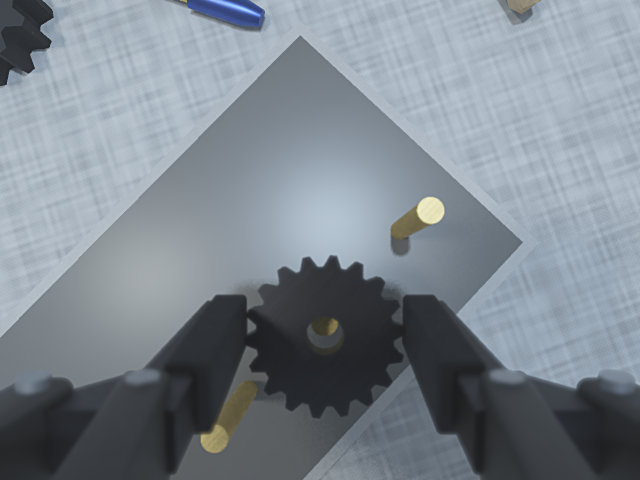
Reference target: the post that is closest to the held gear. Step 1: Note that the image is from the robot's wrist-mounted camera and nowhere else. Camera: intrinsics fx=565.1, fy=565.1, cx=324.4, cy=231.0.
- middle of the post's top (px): (324, 322)
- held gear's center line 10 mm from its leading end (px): (324, 335)
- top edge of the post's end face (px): (324, 309)
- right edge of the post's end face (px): (337, 322)
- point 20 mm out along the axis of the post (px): (324, 330)
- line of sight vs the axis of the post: 4 degrees
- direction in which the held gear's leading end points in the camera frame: [0.00, 0.06, 1.00]

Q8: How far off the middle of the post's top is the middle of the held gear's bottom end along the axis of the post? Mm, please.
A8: Hard to tell when looking along the axis: probably 0 to 11 mm. A side view would help.
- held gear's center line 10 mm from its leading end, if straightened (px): (324, 334)
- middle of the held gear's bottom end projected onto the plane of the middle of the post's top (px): (324, 328)

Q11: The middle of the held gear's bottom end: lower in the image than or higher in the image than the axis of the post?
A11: lower
